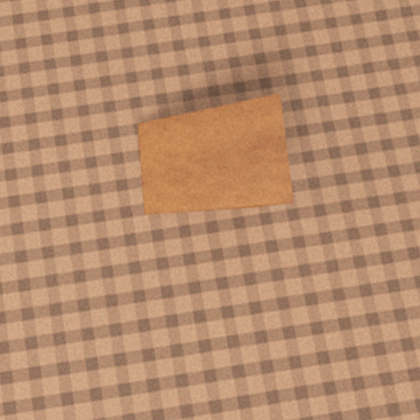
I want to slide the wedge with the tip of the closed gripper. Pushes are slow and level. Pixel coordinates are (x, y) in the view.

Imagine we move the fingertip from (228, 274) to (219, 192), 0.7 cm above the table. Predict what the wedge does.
It slides along with almost no turn.
